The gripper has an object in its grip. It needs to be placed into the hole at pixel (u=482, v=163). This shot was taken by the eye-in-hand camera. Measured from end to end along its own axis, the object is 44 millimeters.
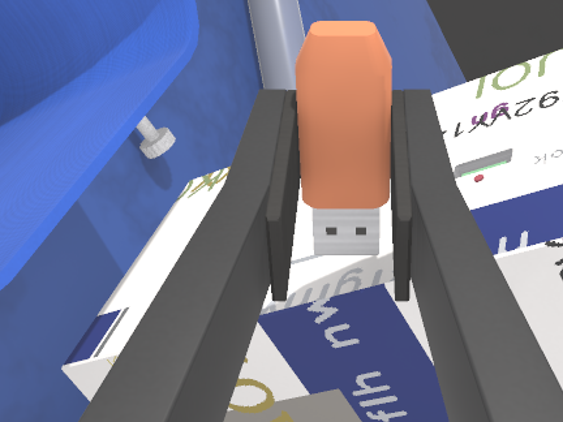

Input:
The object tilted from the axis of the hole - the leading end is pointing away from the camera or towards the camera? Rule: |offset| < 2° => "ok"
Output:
away

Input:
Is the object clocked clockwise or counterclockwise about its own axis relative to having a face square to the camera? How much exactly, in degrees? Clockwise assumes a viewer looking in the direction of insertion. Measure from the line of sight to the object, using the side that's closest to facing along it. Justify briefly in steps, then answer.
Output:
Across its leading end, its midline runs from (314,248) to (379,248)
Square to the camera, that would run from (314,248) to (379,247)
So it's rolled about 2° clockwise
Answer: clockwise, 2°

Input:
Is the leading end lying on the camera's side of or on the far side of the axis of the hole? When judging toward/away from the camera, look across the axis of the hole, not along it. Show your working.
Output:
Leading end at (346,248), hole at (482,163)
Gap along the axis ≈ 5.0 mm
Pushed straight in, it lands at (359,267)
Its miss has a component of 30.1 px towards the camera
Scale that way ≈ 2.52 px/mm
Offset = 30.1 / 2.52 = 11.9 mm
Answer: camera's side

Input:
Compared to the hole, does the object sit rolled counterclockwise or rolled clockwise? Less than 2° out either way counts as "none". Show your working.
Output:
Across its leading end, its midline runs from (314,248) to (379,248)
Matched to the hole, that would run from (315,243) to (378,252)
So it's rolled about 13° counterclockwise
Answer: counterclockwise

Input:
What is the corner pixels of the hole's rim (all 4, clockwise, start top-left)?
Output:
(455,165), (513,147), (511,161), (451,179)

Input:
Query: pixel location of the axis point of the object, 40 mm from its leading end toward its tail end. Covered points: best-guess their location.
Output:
(343,52)

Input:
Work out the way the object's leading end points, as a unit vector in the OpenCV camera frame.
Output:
[0.00, 0.84, 0.55]

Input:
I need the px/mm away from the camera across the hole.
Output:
2.4

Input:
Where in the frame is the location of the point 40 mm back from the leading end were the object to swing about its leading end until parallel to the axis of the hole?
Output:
(233,68)
